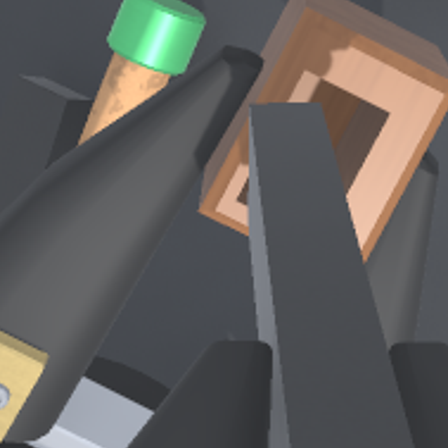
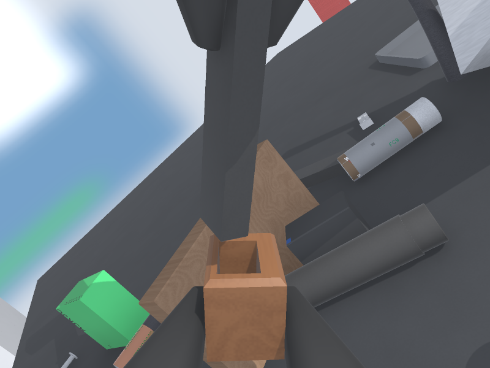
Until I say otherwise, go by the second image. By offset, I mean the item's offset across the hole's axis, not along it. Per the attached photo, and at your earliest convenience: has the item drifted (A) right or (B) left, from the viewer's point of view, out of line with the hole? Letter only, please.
B
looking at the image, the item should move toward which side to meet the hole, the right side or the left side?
the right side
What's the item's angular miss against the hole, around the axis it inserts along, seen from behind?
26.9 degrees counterclockwise
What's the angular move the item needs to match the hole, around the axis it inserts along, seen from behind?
26.9 degrees clockwise
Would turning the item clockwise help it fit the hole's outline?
Yes.
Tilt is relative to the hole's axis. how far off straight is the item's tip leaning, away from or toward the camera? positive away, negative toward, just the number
+3.3°
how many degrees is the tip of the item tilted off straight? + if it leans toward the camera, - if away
-3.3°
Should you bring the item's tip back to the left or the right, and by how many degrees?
The right, 5.1°
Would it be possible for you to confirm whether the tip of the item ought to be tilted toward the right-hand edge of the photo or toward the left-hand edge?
It ought to be tilted toward the right-hand edge.
